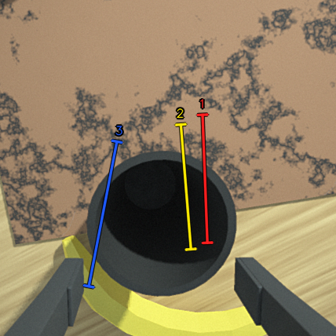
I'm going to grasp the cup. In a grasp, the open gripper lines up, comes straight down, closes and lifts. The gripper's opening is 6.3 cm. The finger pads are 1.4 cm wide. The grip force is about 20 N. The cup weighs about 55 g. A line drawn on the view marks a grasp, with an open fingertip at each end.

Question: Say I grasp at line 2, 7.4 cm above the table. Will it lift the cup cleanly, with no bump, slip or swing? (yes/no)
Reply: no
